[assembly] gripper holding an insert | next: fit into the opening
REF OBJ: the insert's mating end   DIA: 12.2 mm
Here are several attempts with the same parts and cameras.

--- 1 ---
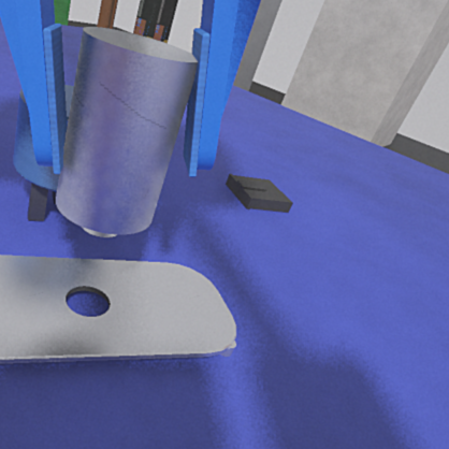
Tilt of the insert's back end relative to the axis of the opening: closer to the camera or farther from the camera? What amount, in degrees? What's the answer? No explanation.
0°
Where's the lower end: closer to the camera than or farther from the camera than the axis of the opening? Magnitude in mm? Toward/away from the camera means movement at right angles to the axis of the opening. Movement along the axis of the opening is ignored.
Farther, 1.9 mm
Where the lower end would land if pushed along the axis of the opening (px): (84, 295)
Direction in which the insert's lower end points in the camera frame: [-0.24, 0.83, 0.51]
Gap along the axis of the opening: 26.1 mm

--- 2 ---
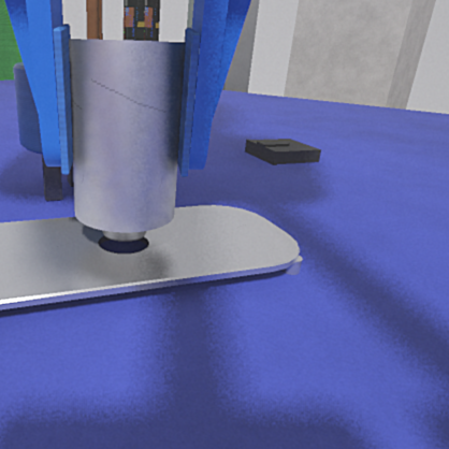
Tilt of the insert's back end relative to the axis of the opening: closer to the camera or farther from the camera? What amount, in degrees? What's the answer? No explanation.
0°
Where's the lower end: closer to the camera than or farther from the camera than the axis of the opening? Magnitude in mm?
Farther, 2.6 mm
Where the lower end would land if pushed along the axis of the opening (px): (124, 238)
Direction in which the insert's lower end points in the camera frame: [-0.03, 0.91, 0.41]
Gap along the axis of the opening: 1.9 mm

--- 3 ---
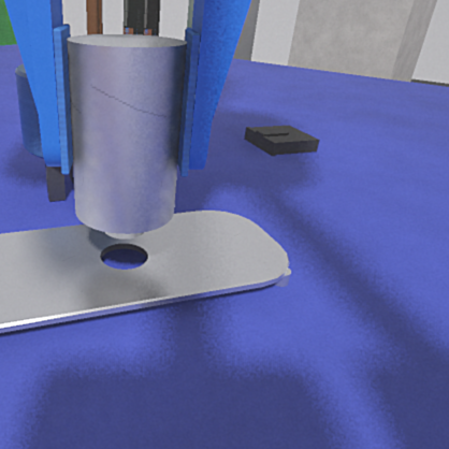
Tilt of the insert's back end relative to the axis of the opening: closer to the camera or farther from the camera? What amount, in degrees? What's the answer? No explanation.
0°
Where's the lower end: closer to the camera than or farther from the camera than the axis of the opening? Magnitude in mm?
0.0 mm
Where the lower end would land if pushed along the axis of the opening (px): (124, 255)
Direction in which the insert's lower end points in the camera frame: [-0.03, 0.87, 0.50]
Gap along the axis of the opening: 9.0 mm

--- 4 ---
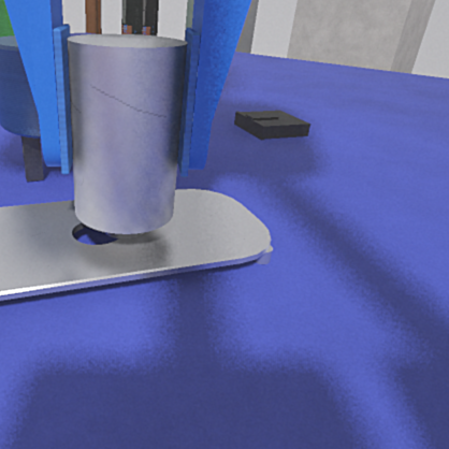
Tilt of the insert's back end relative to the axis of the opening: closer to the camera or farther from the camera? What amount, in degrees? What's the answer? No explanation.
0°
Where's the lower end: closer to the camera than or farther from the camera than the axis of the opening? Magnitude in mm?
Farther, 1.5 mm
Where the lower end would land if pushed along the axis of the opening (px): (124, 229)
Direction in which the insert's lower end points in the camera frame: [-0.03, 0.87, 0.50]
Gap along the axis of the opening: 0.2 mm

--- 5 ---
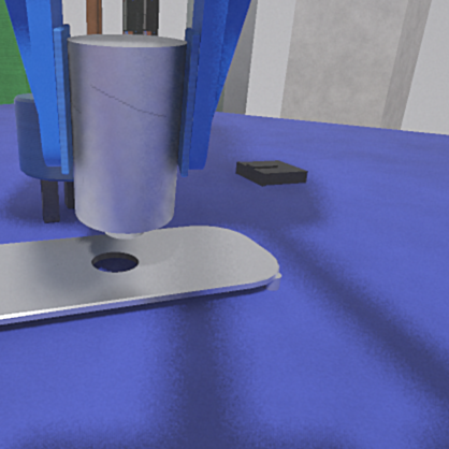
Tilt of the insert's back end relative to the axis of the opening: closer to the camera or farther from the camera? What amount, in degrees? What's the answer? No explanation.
Closer, 8°
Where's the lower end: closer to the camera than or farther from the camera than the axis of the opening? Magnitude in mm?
Closer, 1.7 mm
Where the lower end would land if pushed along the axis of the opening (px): (124, 264)
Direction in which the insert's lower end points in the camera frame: [-0.03, 0.87, 0.50]
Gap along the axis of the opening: 11.1 mm

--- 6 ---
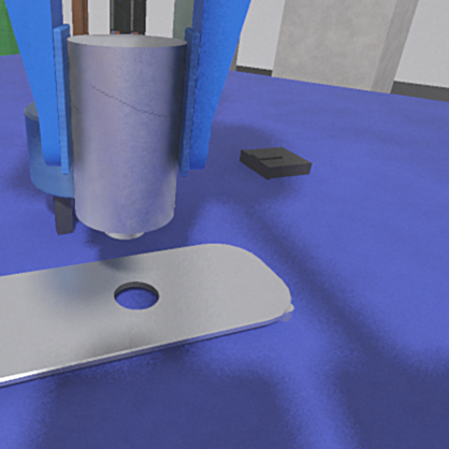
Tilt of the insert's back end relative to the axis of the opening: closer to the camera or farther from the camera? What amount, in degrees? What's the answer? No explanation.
0°
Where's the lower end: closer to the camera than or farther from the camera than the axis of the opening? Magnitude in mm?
Farther, 0.4 mm
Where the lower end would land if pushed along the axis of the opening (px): (123, 294)
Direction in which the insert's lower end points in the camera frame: [-0.03, 0.87, 0.50]
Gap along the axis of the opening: 22.9 mm

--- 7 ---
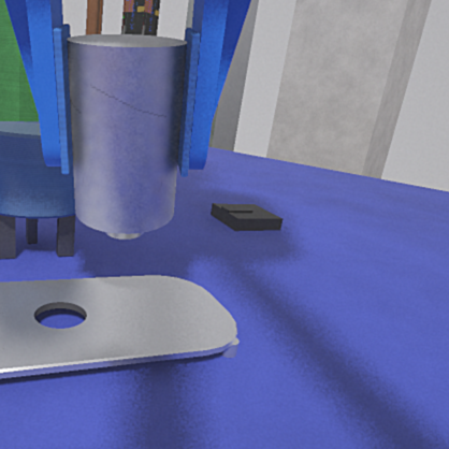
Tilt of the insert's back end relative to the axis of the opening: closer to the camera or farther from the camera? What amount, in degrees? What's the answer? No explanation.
Closer, 11°
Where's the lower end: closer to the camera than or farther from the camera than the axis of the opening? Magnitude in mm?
Farther, 10.9 mm
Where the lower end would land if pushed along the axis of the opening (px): (118, 298)
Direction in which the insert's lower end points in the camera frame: [-0.03, 0.87, 0.50]
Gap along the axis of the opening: 21.8 mm
